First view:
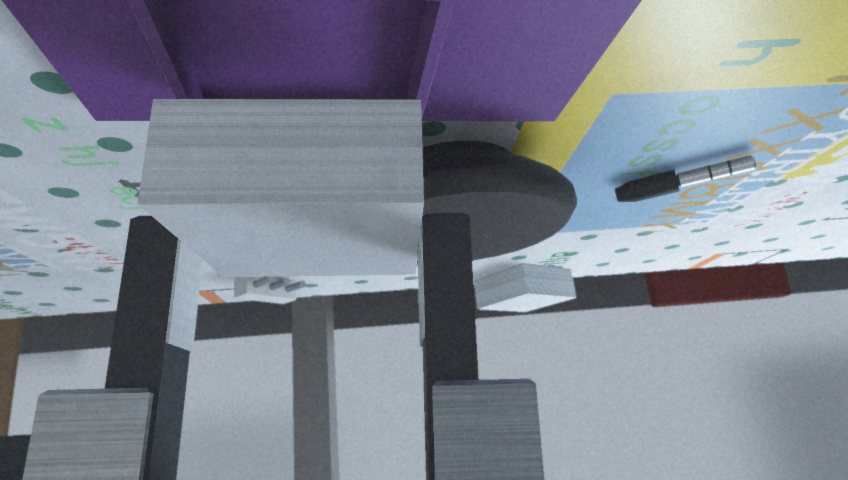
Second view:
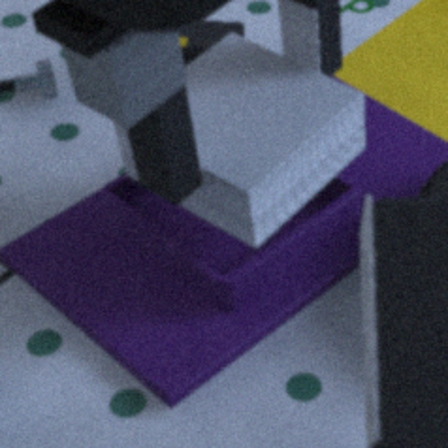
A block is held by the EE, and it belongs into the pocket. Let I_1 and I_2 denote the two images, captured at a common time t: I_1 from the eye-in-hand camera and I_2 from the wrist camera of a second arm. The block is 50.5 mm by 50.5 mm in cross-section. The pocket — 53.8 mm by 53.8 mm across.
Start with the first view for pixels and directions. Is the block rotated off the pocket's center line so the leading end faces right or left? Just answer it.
Right
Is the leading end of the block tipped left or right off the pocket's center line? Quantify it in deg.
Right, 4°
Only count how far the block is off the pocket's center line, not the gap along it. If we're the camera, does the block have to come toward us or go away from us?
toward us
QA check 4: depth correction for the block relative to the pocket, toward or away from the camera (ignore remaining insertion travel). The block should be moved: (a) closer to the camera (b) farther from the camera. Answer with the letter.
a
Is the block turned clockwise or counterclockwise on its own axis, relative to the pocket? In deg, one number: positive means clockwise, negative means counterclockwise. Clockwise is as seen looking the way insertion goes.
-6
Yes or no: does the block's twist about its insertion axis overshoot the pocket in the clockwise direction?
No
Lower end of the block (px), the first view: (309, 159)
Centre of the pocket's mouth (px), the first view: (304, 81)
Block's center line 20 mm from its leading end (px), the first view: (305, 240)
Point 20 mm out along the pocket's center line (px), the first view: (306, 160)
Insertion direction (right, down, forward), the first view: [-0.09, -0.95, 0.31]
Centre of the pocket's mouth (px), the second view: (230, 188)
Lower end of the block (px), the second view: (247, 162)
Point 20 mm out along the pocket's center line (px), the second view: (226, 138)
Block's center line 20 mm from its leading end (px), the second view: (240, 110)
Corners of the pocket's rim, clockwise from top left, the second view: (108, 189), (236, 113), (352, 187), (224, 276)
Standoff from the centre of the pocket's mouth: 16 mm
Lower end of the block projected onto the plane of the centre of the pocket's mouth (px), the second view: (249, 200)
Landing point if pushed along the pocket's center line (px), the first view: (307, 101)
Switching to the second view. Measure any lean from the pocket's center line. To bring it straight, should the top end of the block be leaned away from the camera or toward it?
Lean it 2 degrees away from the camera.
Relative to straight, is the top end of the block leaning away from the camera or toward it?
It leans 2 degrees toward the camera.
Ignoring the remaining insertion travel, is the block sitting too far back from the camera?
No.
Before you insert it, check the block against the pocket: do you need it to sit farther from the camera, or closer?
Farther
